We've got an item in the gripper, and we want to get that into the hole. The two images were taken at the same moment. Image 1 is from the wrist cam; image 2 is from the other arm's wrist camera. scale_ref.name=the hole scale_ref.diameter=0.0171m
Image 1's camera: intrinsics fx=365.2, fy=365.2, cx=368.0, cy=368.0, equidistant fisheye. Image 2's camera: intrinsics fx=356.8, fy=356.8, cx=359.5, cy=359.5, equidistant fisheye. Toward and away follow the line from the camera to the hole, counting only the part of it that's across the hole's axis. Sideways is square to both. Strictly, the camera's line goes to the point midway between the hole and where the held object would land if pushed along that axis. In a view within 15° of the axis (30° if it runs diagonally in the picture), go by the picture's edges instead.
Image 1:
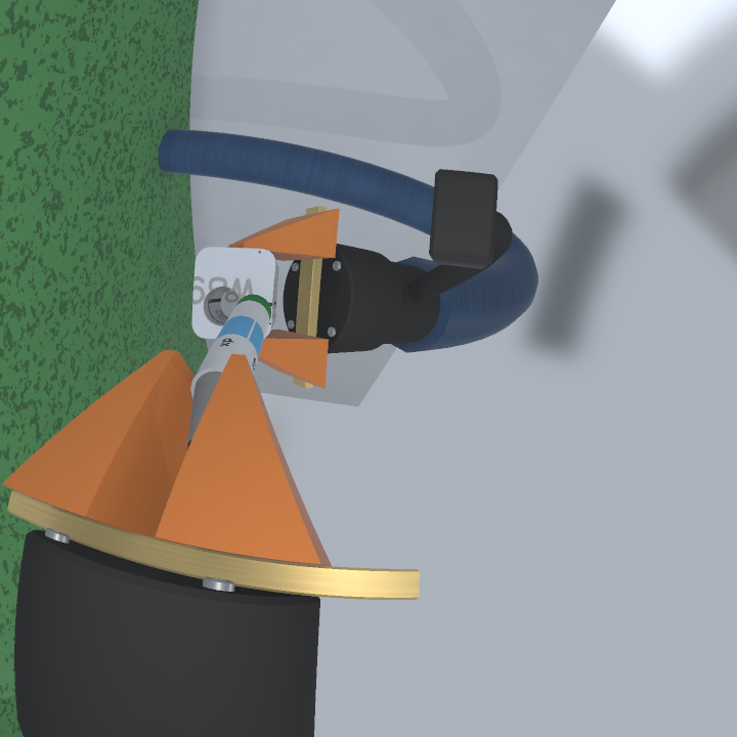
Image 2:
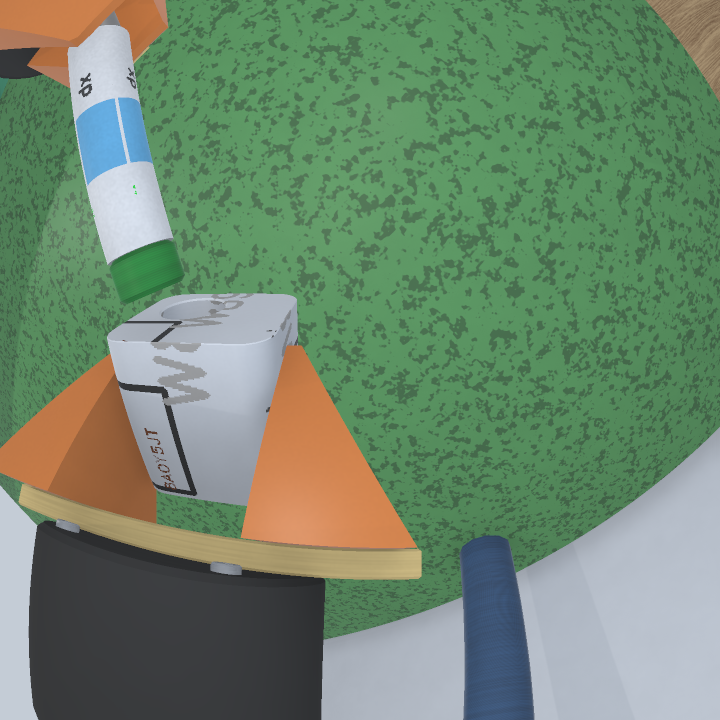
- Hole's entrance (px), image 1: (221, 306)
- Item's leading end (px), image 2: (154, 292)
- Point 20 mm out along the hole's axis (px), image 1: (212, 307)
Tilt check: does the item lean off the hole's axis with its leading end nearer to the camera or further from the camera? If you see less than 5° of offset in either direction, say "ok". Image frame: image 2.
Nearer
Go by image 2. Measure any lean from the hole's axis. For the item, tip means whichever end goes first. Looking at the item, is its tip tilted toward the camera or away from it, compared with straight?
toward
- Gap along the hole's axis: 8 mm
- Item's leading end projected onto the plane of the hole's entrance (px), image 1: (255, 310)
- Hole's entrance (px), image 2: (193, 307)
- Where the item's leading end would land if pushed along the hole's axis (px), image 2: (159, 329)
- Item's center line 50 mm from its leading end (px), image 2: (103, 88)
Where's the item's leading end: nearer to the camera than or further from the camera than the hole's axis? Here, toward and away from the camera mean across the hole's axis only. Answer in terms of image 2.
Nearer
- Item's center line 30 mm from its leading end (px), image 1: (240, 340)
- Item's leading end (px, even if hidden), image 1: (253, 311)
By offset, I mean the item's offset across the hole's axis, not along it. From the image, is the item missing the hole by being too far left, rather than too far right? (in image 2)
Yes
